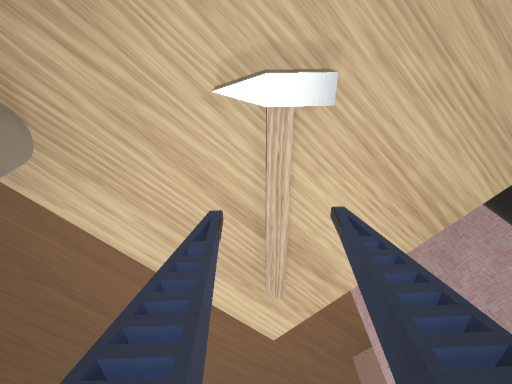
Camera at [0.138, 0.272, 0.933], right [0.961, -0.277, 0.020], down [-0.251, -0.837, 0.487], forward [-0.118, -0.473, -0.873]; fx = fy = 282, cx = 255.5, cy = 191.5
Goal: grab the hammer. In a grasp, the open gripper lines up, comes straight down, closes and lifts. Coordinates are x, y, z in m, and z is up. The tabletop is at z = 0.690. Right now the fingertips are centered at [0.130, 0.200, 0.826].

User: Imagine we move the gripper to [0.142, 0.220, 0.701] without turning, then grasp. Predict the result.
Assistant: A finger hits the hammer on the way in.

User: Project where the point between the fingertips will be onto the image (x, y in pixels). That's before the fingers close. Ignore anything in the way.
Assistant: [271, 104]

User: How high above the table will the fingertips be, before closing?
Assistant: 0.011 m

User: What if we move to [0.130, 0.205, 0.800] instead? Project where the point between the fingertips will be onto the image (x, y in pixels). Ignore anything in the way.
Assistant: [270, 178]

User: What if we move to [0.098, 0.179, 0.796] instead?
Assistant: [229, 226]

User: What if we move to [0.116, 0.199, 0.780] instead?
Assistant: [248, 177]

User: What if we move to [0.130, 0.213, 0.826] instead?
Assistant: [269, 189]

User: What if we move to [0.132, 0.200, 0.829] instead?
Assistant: [281, 215]

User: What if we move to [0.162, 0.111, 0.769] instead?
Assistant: [338, 255]

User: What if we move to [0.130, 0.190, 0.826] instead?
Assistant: [282, 231]

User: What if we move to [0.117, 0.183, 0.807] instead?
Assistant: [258, 224]
